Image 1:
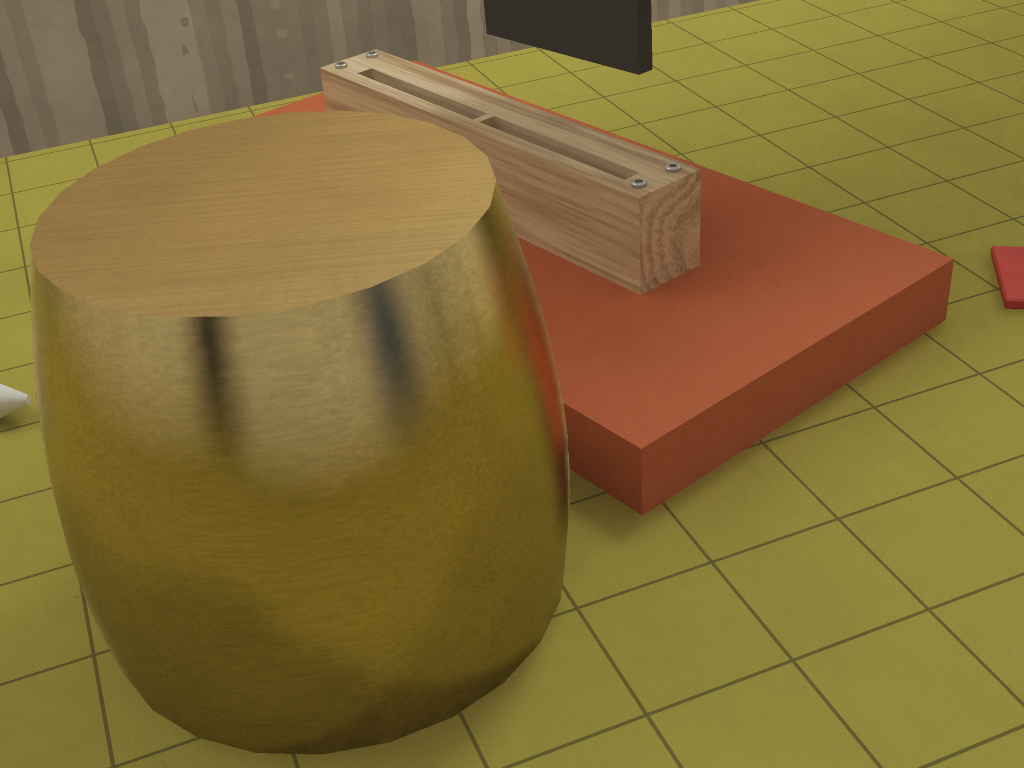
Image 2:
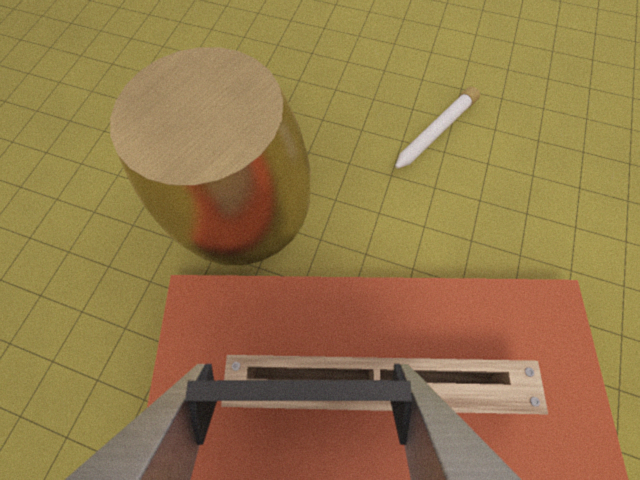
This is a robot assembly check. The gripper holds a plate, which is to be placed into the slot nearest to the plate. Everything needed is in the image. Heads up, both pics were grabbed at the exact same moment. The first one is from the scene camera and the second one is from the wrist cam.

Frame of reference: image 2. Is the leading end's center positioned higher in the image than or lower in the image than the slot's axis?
Lower
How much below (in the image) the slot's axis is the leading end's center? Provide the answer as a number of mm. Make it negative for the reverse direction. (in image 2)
5.6
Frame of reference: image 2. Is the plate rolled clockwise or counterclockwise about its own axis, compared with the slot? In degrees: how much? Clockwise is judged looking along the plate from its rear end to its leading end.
Counterclockwise, 1°
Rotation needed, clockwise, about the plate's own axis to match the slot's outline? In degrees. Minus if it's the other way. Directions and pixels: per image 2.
1
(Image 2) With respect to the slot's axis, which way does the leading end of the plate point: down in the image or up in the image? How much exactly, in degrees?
Up, 1°
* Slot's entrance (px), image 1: (555,146)
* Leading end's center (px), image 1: (565,51)
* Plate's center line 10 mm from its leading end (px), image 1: (563,16)
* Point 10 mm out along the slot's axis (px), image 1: (553,114)
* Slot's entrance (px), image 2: (310,374)
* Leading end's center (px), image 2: (306,386)
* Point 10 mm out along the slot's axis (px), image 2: (308,373)
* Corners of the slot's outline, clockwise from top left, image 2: (247,366), (373,368), (374,382), (246,379)
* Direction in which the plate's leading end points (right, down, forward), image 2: [0.00, 0.36, 0.93]
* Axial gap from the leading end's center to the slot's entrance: 27.3 mm
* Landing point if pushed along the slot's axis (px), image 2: (309,386)
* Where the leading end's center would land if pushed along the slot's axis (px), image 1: (569,140)
